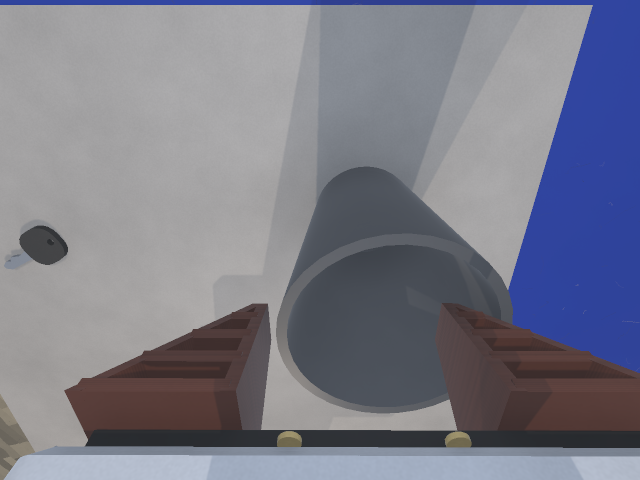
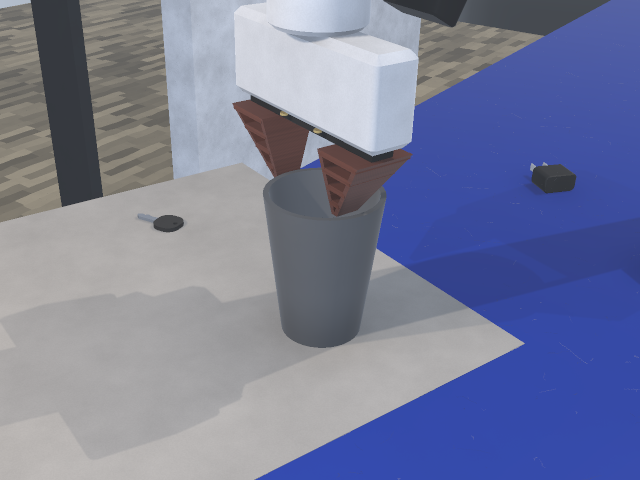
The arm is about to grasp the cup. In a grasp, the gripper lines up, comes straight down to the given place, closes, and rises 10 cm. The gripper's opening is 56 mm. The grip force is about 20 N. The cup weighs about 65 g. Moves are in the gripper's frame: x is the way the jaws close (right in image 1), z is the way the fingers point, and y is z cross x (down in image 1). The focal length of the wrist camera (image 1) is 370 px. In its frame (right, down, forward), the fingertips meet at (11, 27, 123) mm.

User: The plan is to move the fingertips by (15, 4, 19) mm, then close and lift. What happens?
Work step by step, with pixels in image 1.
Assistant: Open fingertips: (314, 297) and (461, 297)
Their height above the table: 72 mm
Way in: a finger hits the cup at (491, 352).
Answer: A finger hits the cup on the way in.

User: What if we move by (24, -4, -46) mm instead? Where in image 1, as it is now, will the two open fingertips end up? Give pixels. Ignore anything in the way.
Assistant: (349, 449) and (606, 449)

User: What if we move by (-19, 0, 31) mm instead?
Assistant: (231, 271) and (369, 271)

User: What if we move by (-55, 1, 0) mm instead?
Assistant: (106, 324) and (272, 324)

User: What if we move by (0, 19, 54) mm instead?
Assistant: (286, 277) and (402, 276)

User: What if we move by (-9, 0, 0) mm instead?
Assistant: (243, 322) and (411, 322)

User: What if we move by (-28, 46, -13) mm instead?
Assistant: (195, 444) and (350, 445)

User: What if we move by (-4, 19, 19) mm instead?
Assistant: (269, 327) and (408, 327)

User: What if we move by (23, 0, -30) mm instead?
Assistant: (341, 398) and (556, 398)
